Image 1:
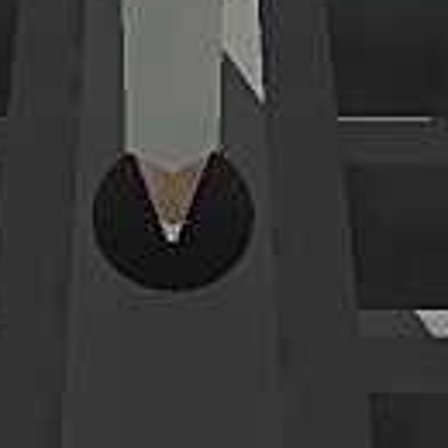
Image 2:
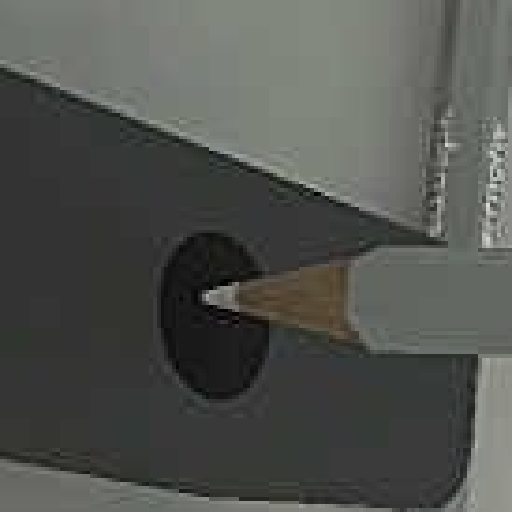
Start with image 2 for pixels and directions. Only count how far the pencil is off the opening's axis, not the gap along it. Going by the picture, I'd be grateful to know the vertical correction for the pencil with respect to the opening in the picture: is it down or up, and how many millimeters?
Down, 2 mm

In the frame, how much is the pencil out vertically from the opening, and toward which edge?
2 mm, toward the top edge

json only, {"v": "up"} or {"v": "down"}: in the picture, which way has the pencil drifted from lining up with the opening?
{"v": "up"}

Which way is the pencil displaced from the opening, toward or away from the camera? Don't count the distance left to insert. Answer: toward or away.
toward
